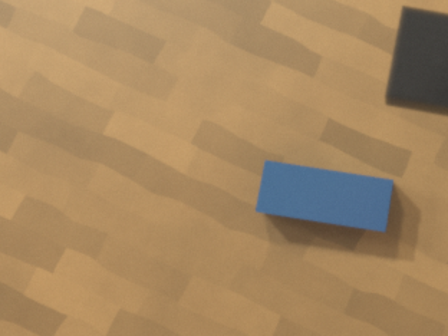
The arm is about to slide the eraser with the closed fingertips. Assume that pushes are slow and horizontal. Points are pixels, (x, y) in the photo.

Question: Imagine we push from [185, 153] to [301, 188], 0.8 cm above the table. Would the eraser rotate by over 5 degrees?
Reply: No.
